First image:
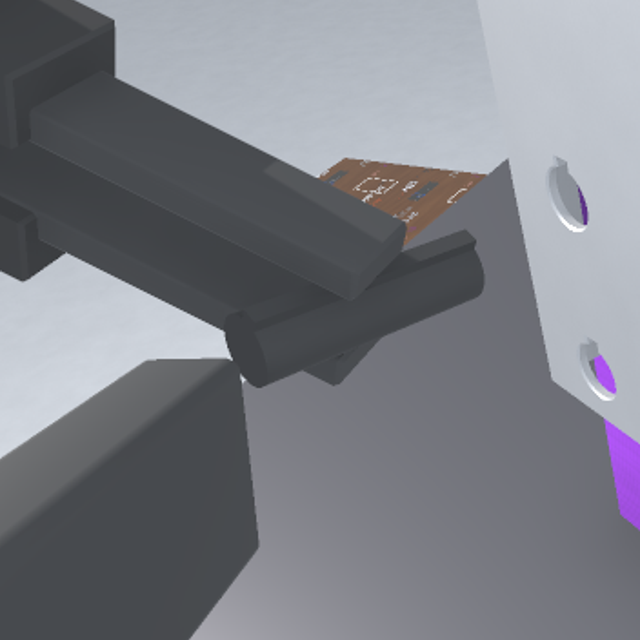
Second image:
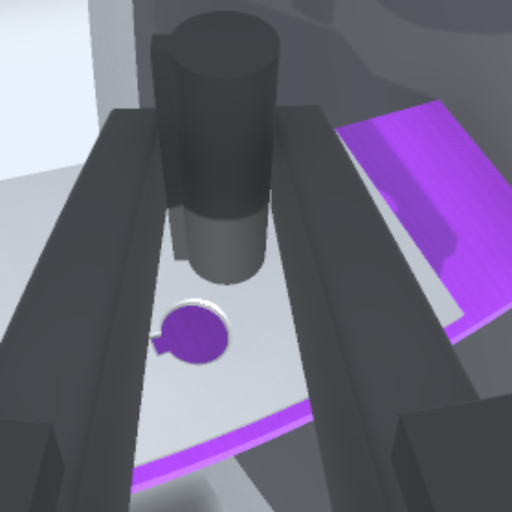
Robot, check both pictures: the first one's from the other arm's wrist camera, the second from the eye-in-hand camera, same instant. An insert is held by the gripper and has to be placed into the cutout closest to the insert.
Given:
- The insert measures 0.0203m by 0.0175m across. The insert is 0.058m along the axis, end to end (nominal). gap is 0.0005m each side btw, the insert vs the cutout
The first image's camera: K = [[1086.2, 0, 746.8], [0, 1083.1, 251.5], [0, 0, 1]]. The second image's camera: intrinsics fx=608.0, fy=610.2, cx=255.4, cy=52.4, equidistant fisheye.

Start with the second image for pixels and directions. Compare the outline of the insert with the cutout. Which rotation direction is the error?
Clockwise

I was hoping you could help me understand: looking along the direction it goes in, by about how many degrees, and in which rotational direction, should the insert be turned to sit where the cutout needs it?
23.9° counterclockwise

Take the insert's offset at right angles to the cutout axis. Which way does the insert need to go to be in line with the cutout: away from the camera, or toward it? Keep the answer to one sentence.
It needs to go toward the camera.

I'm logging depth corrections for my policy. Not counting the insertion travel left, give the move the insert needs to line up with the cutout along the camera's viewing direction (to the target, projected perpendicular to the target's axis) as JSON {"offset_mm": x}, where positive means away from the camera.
{"offset_mm": -5.1}

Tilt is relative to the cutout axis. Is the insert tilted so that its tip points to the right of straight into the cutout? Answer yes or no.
yes

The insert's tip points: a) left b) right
b
